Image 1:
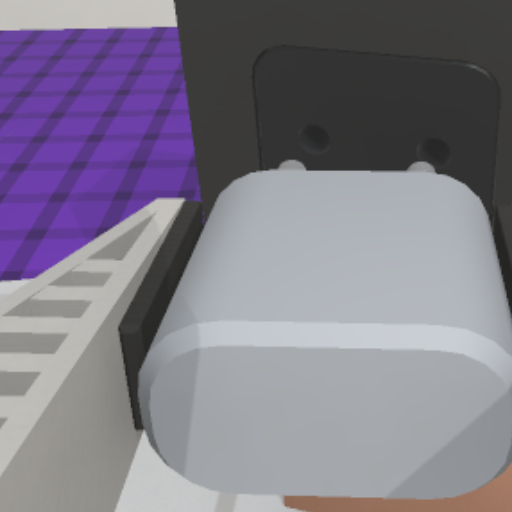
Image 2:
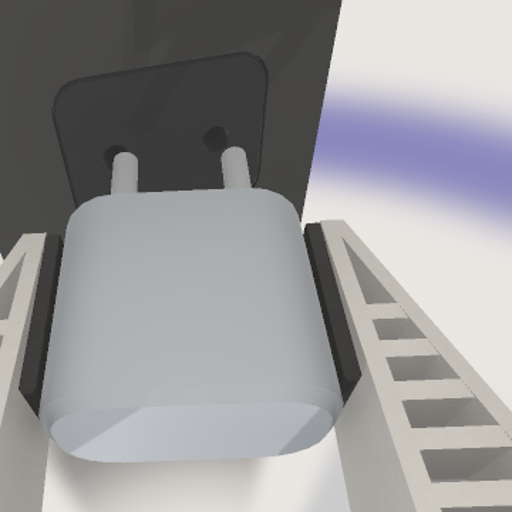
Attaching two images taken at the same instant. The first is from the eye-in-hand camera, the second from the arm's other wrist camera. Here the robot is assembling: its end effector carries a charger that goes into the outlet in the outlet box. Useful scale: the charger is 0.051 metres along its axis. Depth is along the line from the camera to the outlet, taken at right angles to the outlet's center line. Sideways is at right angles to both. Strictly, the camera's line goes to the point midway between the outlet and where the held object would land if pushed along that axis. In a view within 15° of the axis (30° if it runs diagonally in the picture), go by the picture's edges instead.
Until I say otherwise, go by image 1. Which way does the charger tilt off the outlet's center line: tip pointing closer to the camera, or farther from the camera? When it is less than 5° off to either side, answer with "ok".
farther
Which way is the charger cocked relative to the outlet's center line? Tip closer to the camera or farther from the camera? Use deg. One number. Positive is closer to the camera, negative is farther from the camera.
-10
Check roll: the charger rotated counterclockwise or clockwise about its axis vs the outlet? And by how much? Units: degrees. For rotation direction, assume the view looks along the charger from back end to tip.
0°
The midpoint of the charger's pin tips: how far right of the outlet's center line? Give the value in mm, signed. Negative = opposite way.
-0.3
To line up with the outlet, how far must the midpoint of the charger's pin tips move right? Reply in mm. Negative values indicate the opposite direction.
0.3
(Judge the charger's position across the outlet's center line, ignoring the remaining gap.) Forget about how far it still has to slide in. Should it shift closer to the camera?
Yes
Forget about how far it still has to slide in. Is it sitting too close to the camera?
No
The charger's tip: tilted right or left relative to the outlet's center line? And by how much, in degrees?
left, 10°
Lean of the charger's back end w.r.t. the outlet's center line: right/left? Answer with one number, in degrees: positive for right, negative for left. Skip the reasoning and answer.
10
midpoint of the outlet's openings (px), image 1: [372, 146]
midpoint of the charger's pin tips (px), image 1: [356, 172]
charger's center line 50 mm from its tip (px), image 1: [331, 419]
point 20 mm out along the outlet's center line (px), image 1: [334, 217]
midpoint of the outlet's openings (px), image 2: [167, 148]
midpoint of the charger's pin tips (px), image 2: [179, 158]
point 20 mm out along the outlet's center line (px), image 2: [196, 214]
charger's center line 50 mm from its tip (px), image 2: [191, 429]
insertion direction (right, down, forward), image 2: [-0.25, -0.73, 0.63]
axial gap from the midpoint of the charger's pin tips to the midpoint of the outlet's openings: 5.8 mm
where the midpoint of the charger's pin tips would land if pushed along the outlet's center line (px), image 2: [171, 140]
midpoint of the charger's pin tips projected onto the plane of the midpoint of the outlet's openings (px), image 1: [366, 154]
